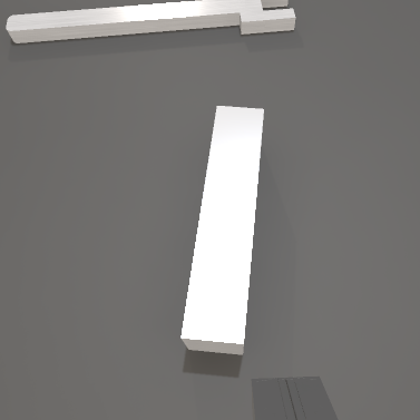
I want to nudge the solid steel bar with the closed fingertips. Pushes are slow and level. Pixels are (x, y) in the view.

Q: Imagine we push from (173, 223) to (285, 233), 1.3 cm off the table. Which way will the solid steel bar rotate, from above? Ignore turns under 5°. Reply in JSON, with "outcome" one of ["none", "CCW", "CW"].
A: {"outcome": "CCW"}
